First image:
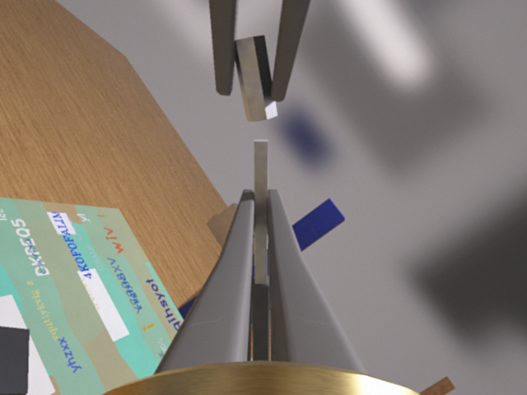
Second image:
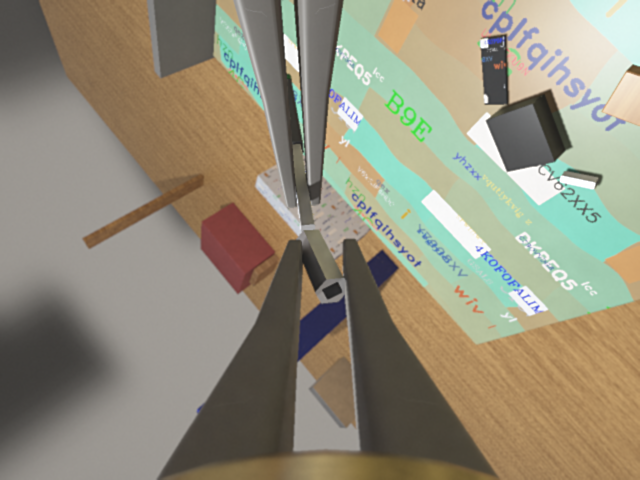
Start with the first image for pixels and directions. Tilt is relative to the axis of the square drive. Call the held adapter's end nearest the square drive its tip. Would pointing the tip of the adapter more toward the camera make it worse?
No

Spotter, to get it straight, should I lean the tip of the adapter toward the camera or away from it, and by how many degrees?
Toward the camera, 5.3°

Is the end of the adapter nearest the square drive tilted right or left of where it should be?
right

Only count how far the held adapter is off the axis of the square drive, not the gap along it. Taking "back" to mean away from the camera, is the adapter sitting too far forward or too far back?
too far forward
